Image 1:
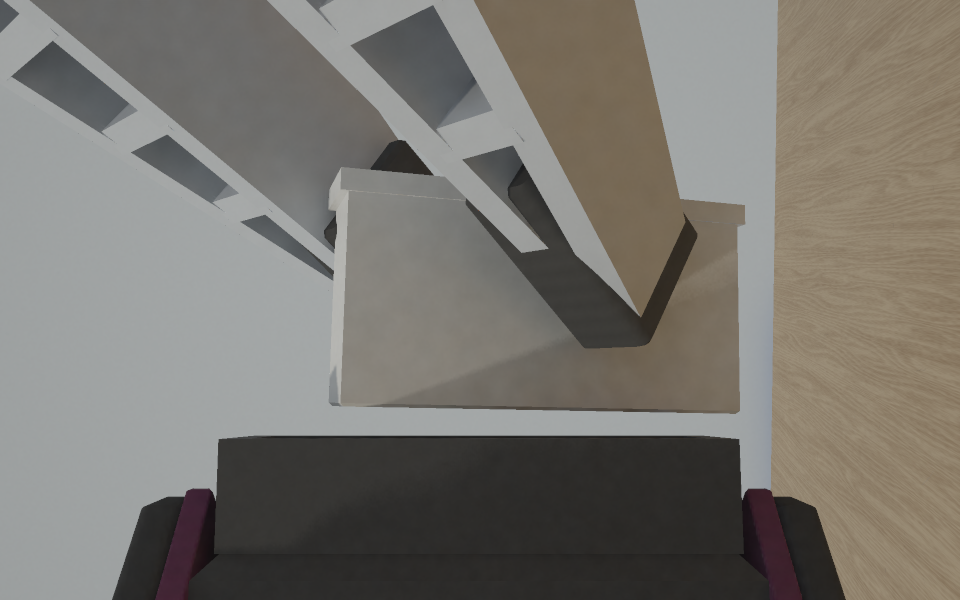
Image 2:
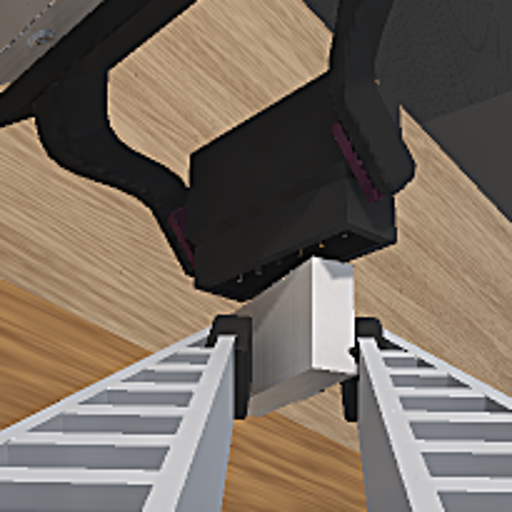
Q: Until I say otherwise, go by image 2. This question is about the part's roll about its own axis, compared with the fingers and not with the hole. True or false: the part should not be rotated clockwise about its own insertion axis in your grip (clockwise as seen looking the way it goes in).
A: True

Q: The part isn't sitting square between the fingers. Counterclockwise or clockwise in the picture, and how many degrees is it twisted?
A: Clockwise, 26.8°

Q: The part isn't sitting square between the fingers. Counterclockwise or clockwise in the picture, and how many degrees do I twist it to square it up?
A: Counterclockwise, 26.8°

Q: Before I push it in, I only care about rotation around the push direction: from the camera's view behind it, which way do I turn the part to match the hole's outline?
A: Clockwise

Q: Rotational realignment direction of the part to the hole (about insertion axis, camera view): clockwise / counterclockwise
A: clockwise

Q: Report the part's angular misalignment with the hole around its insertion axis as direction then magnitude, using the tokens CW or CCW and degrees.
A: CCW 16.4

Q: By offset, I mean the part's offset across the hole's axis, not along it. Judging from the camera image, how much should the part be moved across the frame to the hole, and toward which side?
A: 0.7 mm toward the right

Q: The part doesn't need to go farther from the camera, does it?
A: No, it doesn't.

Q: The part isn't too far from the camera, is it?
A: Yes, it is.
